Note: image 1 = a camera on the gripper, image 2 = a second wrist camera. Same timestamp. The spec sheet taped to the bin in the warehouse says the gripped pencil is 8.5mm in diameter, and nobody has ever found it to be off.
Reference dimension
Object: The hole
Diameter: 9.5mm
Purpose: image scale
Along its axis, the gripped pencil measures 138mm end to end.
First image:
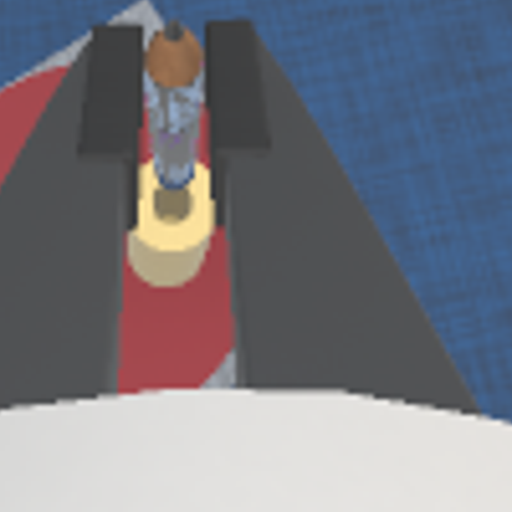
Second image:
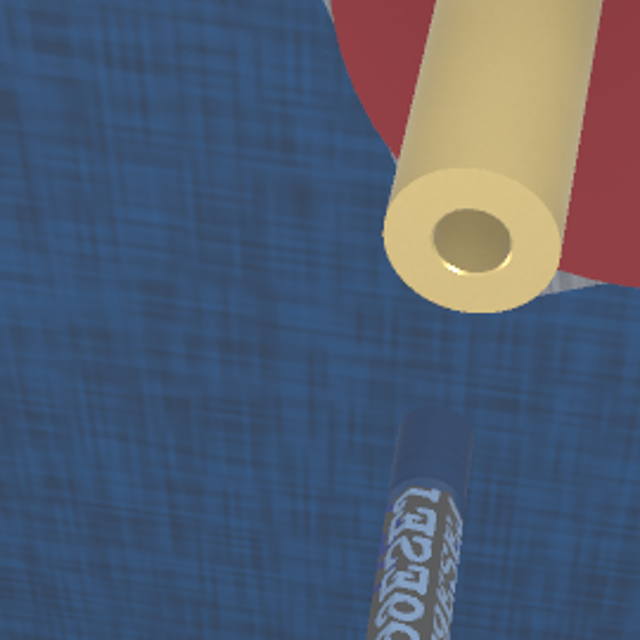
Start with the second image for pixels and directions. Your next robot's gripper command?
Tilt the gripped pencil's back end 2.2° left and 5.3° to the far side, pivoting on its leading end. Move the gripped pencil 1 mm to the near side. Then push it straight in.
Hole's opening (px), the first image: [172, 202]
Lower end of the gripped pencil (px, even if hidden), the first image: [175, 170]
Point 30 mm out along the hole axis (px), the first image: [176, 174]
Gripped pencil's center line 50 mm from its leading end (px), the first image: [174, 136]
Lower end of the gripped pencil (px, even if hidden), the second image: [436, 429]
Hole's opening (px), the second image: [471, 243]
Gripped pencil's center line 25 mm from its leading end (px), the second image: [414, 586]
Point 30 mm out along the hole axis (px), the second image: [435, 423]
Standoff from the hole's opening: 30 mm
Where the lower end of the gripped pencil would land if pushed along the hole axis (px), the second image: [472, 248]
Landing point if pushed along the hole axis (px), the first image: [171, 198]
